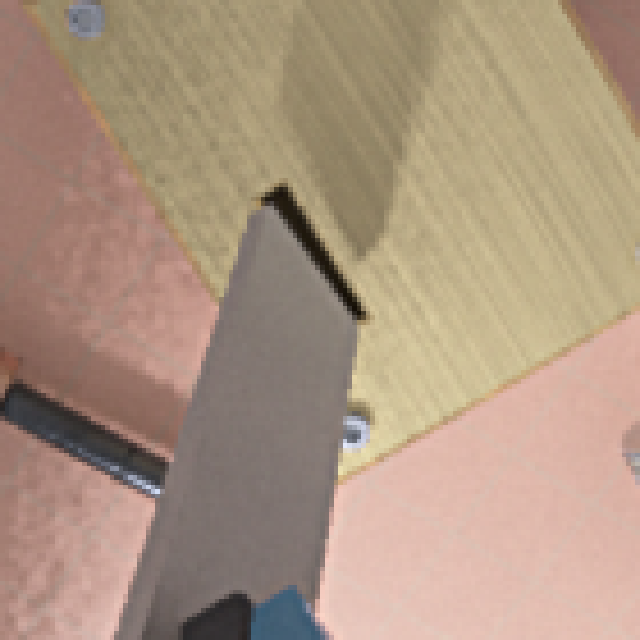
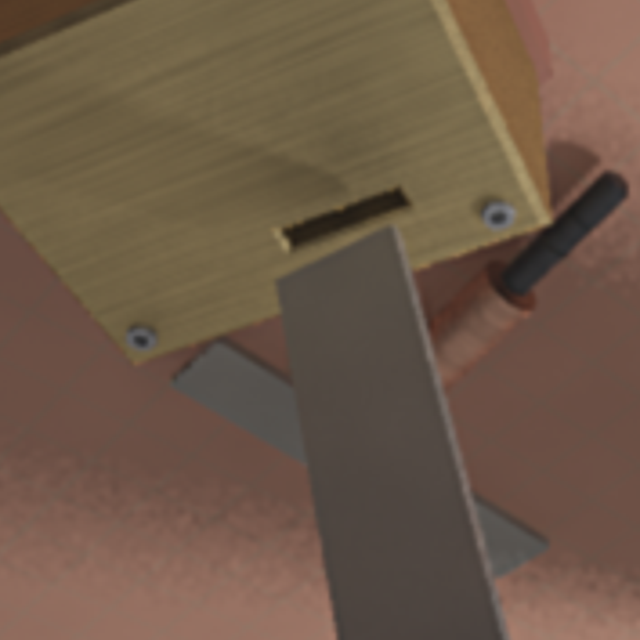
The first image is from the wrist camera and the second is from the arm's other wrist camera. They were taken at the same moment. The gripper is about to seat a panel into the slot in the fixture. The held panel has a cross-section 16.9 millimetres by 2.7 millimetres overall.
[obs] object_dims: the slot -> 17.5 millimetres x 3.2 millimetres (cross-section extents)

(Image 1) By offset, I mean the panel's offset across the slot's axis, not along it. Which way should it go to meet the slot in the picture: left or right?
Right
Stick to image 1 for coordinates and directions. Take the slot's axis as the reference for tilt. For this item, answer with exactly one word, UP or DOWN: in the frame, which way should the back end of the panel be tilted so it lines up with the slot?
UP
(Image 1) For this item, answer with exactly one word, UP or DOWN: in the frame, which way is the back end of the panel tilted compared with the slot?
DOWN
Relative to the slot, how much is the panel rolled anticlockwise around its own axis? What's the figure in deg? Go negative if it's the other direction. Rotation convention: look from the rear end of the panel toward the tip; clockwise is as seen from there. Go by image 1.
+1.3
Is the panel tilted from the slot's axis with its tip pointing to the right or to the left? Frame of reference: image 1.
Right
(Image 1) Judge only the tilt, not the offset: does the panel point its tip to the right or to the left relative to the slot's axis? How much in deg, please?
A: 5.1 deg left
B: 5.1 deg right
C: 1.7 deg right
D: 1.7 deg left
B
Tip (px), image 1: (305,271)
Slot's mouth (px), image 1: (314,258)
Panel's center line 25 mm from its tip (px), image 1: (277,397)
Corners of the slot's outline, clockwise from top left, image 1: (259,199), (284,183), (368,317), (343,331)
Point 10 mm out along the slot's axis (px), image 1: (314,281)
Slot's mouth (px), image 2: (343,220)
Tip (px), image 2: (337,256)
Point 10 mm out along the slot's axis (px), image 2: (338,269)
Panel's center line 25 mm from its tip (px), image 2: (371,411)
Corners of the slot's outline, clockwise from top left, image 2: (278,232), (398,189), (409,208), (290,250)
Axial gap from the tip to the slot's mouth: 6 mm
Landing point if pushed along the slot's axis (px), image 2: (341,225)
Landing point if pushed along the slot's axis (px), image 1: (305,256)
